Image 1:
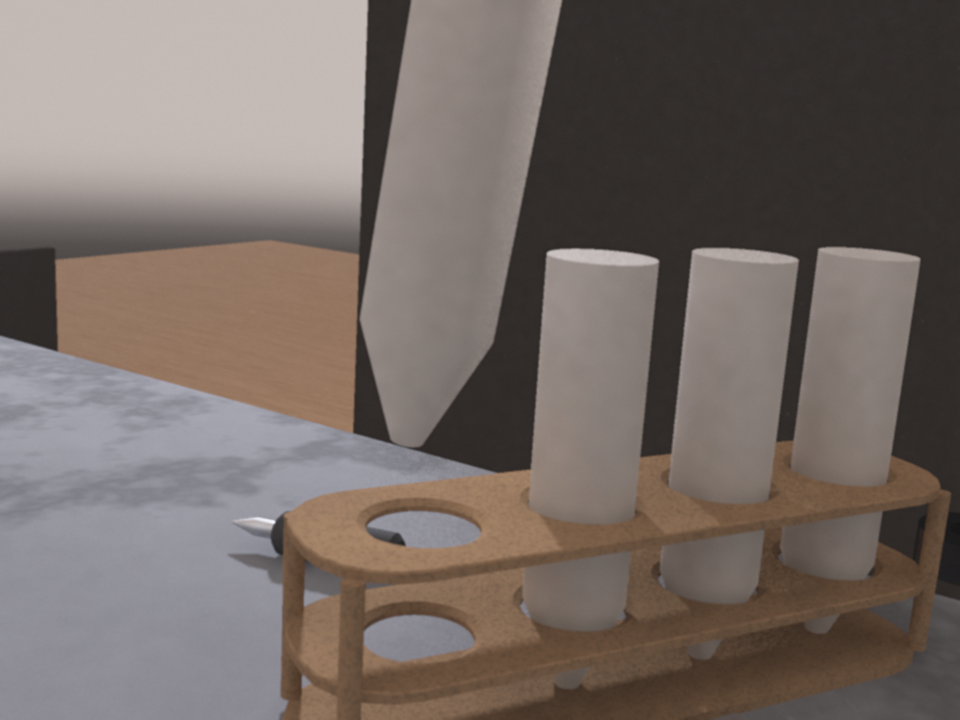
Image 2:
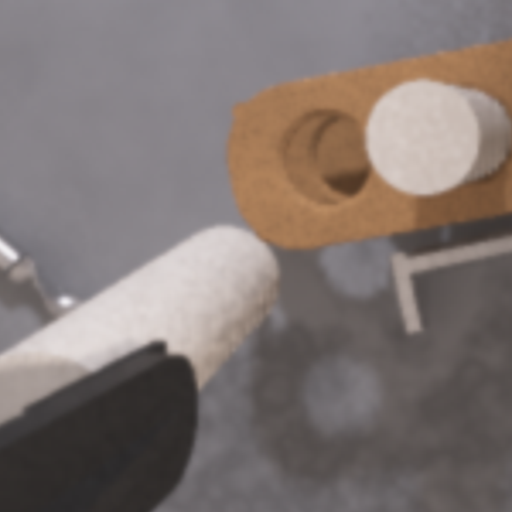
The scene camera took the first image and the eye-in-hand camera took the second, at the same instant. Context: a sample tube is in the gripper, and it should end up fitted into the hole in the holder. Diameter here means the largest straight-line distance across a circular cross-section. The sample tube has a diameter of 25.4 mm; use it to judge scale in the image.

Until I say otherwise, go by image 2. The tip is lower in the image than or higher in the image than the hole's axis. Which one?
Lower
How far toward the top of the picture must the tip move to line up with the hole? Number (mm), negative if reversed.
20.6
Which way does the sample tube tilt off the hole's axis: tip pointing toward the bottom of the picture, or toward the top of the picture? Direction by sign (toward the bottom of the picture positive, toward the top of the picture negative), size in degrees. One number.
-7
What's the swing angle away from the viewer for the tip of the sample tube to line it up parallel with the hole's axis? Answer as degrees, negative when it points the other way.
-4
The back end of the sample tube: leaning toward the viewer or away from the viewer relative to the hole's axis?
Toward
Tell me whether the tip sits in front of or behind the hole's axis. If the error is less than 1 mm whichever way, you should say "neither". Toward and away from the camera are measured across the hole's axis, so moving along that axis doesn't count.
Behind
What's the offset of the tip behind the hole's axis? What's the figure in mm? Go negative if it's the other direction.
16.0
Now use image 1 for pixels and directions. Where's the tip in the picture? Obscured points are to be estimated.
[406, 440]
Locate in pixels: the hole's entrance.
[424, 521]
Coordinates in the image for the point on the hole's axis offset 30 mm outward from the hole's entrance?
[430, 391]
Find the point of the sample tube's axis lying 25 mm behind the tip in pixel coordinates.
[428, 318]
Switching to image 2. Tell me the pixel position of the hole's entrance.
[326, 160]
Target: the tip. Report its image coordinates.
[254, 256]
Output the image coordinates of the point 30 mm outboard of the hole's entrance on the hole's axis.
[289, 165]
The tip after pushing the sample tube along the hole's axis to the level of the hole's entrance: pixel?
[290, 243]
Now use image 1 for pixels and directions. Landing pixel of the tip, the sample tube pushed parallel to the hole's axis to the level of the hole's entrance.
[400, 568]
